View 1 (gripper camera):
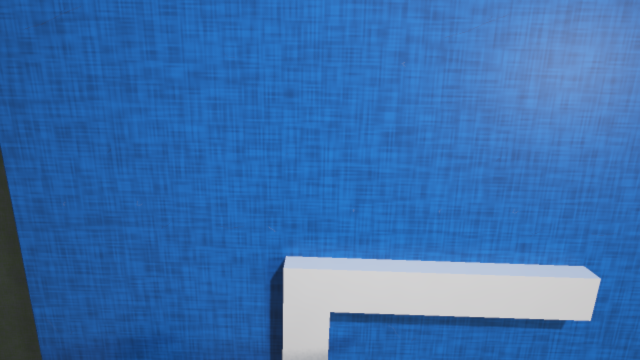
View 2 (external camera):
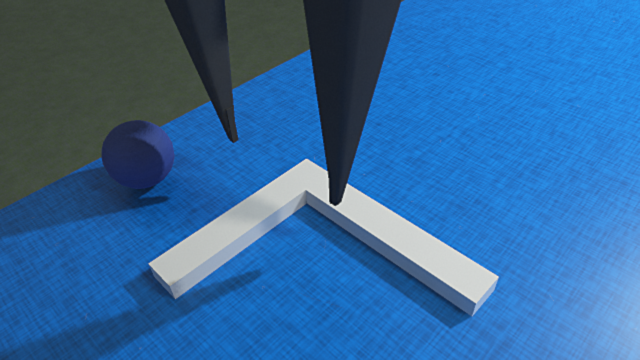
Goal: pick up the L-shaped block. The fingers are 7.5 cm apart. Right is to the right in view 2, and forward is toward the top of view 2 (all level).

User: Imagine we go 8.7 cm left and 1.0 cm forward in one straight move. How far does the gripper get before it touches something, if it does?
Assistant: About 4.4 cm
